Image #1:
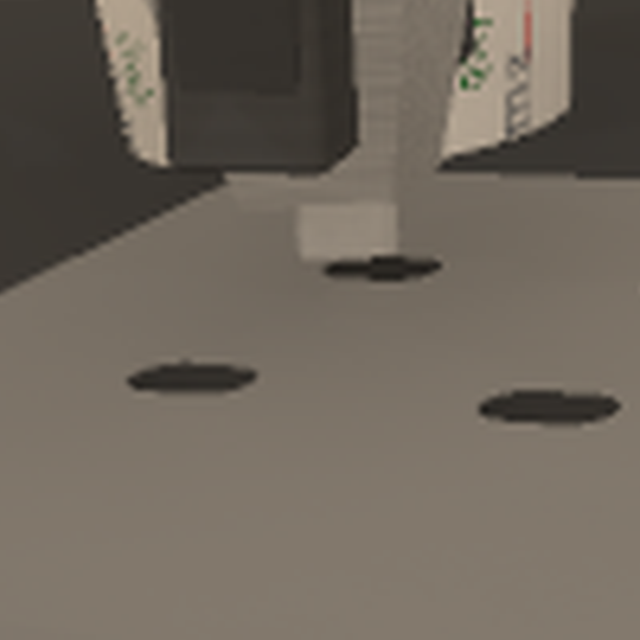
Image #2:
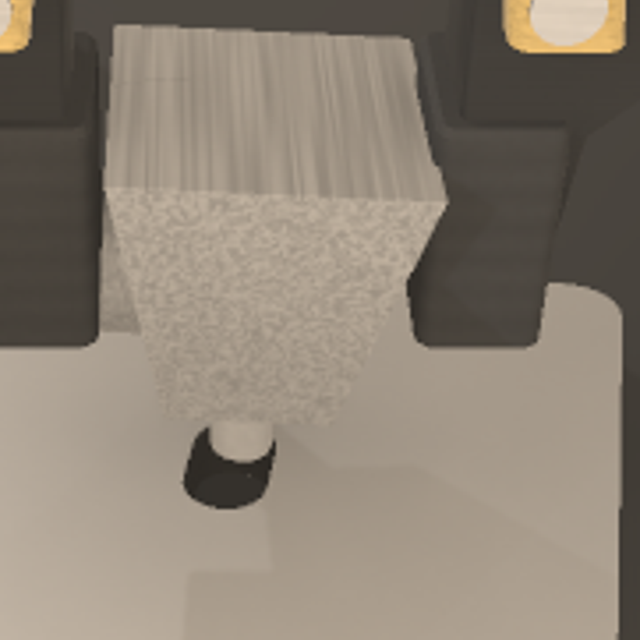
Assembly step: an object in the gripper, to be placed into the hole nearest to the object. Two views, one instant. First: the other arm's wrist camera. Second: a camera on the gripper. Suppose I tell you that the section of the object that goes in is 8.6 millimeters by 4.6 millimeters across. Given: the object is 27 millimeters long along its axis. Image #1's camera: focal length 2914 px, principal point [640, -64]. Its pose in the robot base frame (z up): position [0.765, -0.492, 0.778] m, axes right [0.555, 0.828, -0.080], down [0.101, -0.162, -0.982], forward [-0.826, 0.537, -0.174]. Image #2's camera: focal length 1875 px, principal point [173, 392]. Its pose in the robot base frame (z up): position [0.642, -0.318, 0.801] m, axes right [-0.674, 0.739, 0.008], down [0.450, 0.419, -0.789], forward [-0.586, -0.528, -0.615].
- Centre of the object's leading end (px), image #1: [349, 252]
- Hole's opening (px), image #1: [381, 268]
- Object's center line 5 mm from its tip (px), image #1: [342, 193]
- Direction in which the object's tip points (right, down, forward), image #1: [0.10, 0.99, 0.12]
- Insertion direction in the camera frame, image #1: [0.08, 0.98, 0.17]
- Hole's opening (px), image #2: [229, 464]
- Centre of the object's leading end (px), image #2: [239, 427]
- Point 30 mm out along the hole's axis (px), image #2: [242, 108]
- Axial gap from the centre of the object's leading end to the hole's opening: 1 mm
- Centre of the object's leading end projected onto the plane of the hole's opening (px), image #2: [239, 439]
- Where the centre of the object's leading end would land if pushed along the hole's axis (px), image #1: [350, 265]

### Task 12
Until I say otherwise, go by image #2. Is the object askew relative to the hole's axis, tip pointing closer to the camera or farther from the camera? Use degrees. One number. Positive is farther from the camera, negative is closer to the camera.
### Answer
-1.9

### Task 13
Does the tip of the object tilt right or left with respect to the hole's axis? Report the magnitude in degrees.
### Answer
2.3° left

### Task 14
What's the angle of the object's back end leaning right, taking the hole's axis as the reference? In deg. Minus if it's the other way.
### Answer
+2.3

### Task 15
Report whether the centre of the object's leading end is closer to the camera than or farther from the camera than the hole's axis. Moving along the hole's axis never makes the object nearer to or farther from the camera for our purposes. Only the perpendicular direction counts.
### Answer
Farther

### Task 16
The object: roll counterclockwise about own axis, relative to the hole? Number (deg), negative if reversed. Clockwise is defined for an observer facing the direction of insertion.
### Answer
+11.0

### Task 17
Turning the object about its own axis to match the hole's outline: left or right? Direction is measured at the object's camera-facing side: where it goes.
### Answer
Left

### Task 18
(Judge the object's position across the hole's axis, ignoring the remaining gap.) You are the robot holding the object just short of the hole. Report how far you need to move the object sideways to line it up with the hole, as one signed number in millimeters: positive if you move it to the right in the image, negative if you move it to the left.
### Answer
-1 mm

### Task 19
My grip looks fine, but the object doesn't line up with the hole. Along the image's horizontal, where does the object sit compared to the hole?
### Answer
To the right of it.
